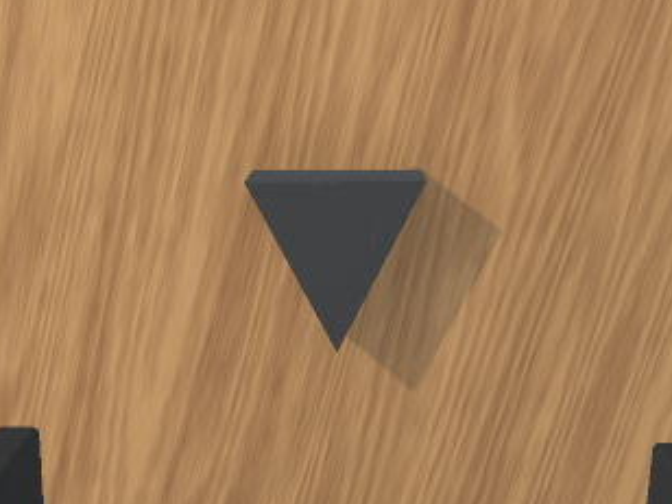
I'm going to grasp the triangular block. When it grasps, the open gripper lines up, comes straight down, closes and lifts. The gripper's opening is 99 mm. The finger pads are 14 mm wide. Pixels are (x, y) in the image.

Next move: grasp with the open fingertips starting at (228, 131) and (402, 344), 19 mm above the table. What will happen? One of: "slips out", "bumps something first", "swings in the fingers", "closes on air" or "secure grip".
secure grip
